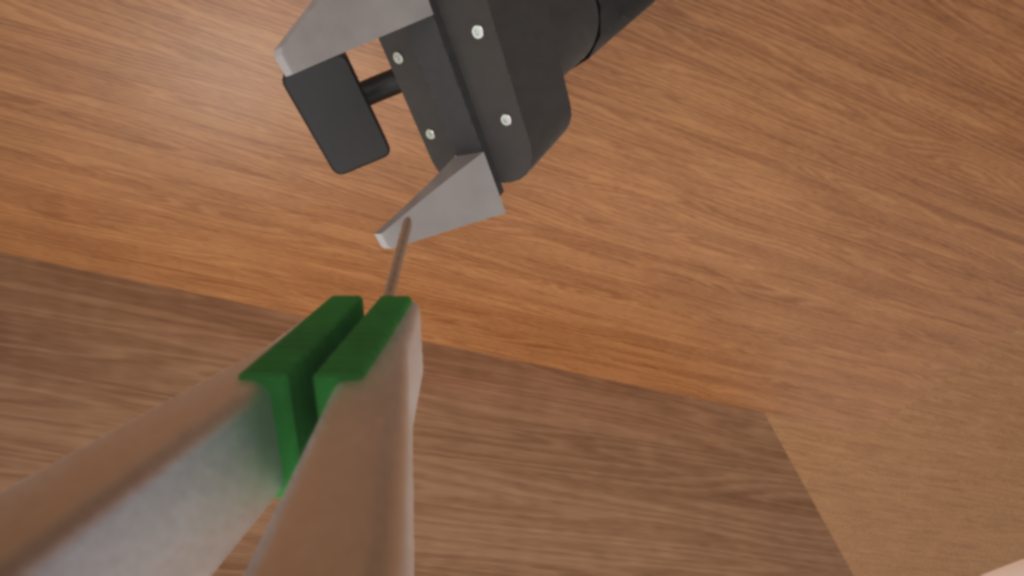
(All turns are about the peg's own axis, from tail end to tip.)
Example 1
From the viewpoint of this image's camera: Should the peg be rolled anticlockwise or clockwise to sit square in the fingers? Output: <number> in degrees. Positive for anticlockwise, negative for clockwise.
15
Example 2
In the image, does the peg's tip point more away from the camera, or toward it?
Away
